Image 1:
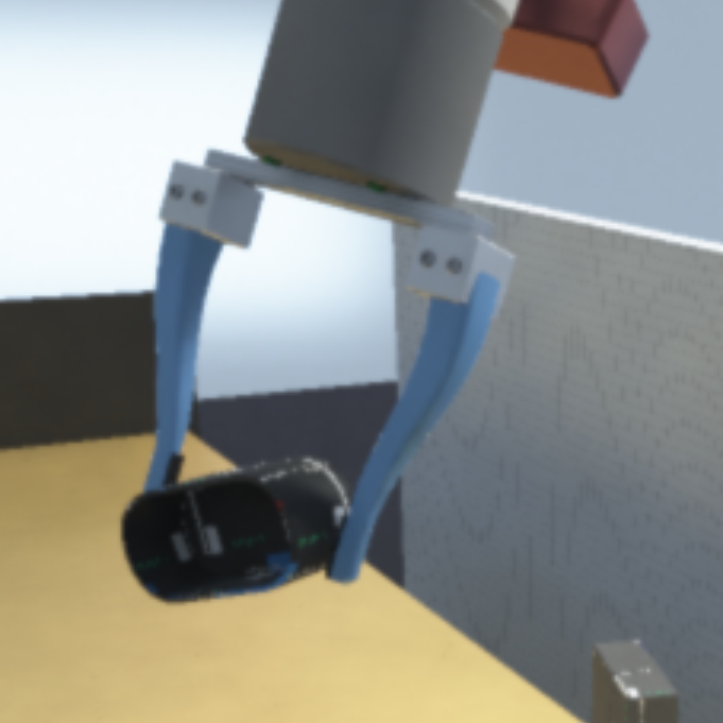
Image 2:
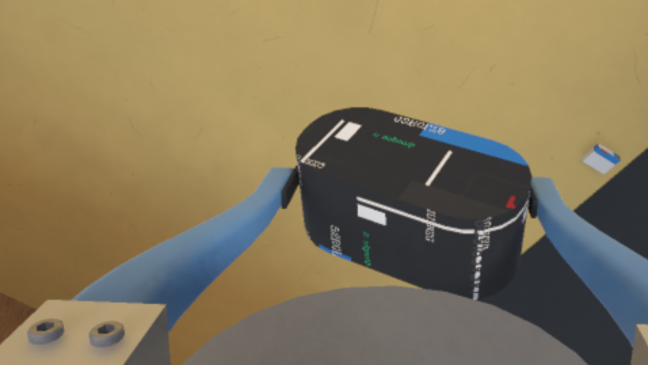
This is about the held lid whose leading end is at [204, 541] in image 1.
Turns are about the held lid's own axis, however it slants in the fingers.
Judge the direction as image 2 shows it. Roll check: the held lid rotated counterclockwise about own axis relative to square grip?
no
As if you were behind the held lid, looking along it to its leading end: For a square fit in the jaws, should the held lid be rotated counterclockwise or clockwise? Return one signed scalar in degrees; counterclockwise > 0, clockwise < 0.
24
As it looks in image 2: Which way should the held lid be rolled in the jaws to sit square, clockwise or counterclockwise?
counterclockwise
